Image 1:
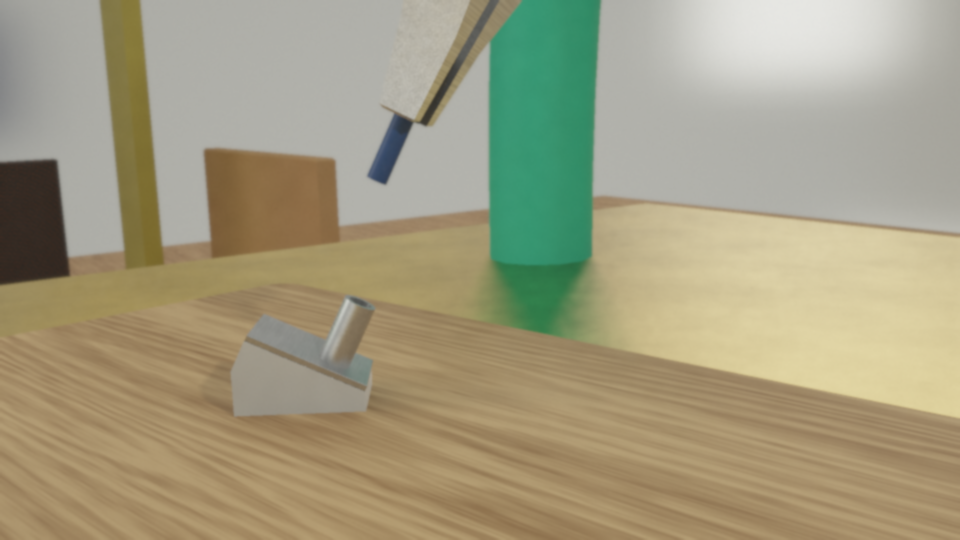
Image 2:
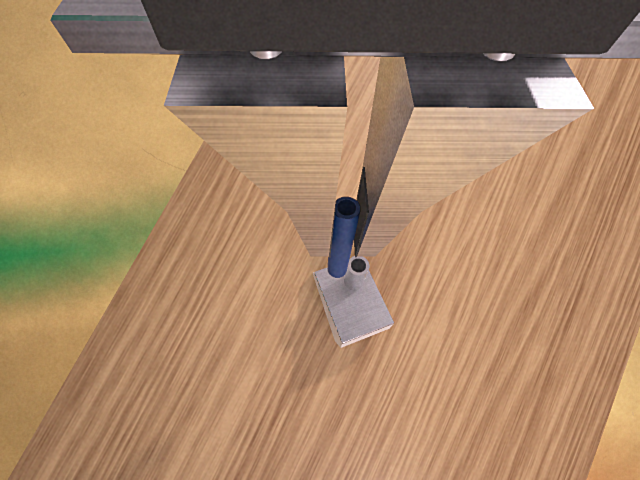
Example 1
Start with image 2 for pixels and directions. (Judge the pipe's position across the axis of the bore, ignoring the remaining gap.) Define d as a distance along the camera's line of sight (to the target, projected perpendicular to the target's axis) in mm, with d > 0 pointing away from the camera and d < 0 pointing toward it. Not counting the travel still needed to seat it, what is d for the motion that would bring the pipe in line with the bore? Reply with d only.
24

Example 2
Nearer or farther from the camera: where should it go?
farther

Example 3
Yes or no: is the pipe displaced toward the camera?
Yes

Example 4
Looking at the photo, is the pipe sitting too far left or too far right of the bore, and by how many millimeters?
Too far left, 10 mm

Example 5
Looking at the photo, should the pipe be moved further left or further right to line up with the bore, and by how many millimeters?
Further right, 10 mm

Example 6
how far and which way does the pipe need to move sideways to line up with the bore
10 mm right
